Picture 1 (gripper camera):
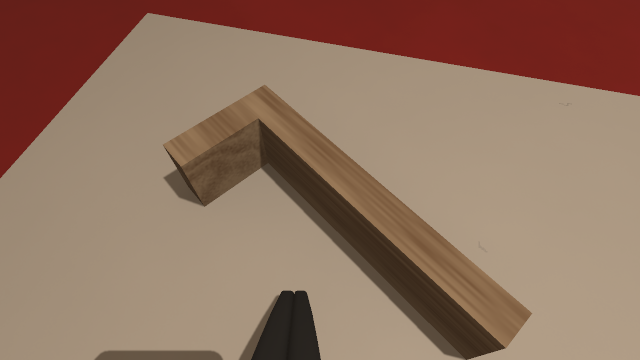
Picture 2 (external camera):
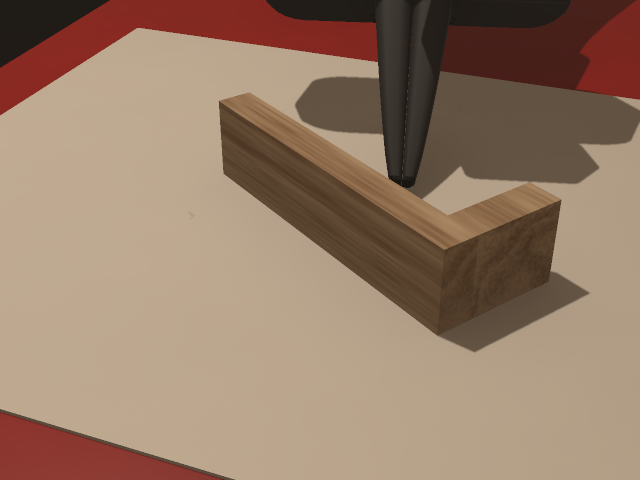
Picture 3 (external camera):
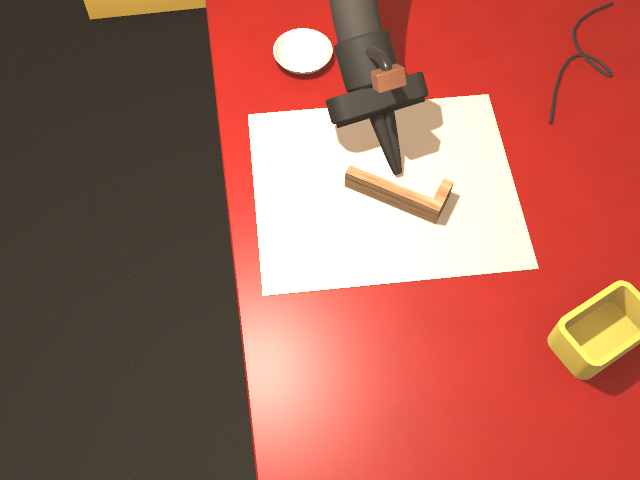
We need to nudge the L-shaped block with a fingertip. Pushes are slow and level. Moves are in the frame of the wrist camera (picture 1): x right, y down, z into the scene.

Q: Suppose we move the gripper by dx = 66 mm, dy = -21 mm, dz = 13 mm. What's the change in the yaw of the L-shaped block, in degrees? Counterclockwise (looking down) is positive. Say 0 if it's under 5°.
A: 23

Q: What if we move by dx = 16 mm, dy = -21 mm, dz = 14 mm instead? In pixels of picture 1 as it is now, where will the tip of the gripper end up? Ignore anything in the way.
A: (335, 239)

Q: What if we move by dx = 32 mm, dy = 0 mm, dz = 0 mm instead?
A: (376, 298)

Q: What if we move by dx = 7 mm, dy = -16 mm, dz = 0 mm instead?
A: (312, 256)
